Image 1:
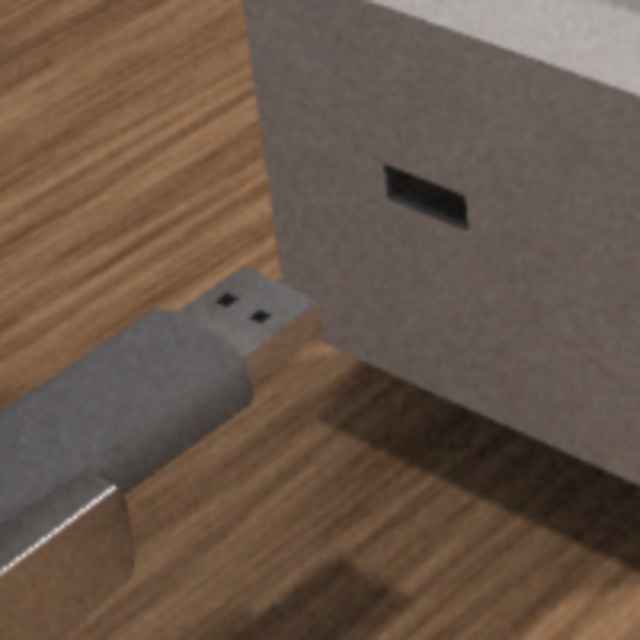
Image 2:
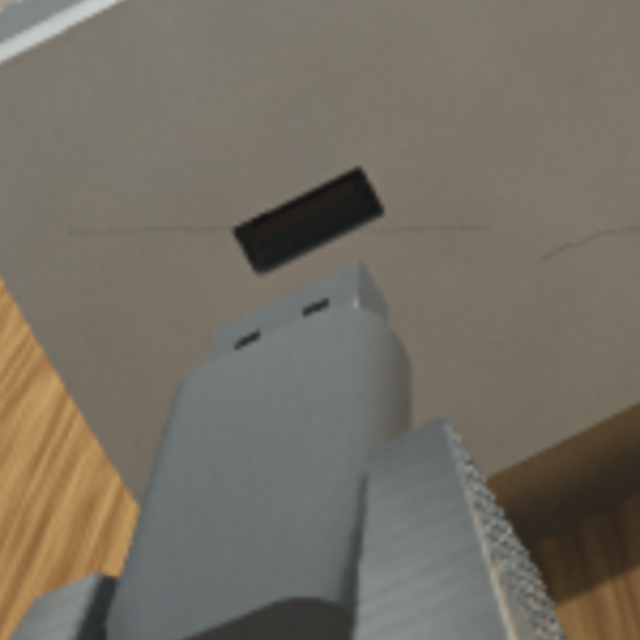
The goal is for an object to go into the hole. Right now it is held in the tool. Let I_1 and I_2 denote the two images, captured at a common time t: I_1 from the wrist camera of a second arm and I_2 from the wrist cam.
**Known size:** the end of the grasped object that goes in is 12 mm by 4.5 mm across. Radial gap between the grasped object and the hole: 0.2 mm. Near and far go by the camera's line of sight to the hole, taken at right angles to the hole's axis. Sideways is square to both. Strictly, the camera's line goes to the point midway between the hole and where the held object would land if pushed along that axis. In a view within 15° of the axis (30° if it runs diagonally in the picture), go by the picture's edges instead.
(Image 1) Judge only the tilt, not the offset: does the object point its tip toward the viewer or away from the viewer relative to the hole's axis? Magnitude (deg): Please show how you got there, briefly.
If it were straight, the object would be seen about 57° from end-on
It's seen about 60° from end-on
Its back end leans 60 - 57 = 3° away from the viewer, so its tip points toward the viewer
Answer: Toward, 3°
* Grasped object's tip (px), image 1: (285, 298)
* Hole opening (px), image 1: (426, 197)
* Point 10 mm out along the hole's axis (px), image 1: (367, 239)
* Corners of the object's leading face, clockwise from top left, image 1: (244, 264), (321, 300), (326, 334), (250, 297)
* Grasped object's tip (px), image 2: (302, 319)
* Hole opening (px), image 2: (308, 222)
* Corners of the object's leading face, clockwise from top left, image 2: (214, 328), (361, 257), (390, 308), (244, 378)
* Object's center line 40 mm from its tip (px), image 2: (257, 621)
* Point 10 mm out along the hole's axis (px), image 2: (305, 259)
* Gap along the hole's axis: 23.3 mm
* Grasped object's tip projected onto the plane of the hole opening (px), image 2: (309, 224)
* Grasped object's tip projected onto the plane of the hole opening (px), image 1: (426, 199)
